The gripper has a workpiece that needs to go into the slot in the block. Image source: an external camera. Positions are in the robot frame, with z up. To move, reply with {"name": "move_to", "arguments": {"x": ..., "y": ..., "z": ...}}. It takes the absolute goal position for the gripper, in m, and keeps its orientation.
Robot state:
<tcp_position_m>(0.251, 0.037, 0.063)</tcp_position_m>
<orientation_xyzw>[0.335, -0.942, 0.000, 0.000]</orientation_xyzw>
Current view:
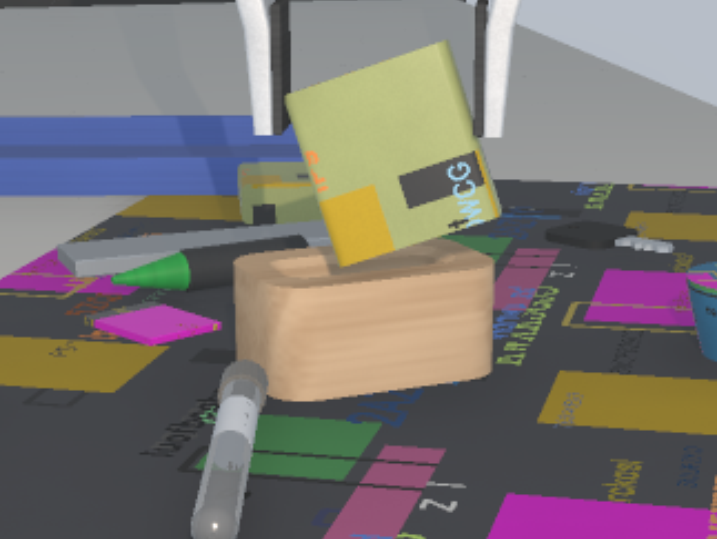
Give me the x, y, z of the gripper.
(0.251, 0.037, 0.063)
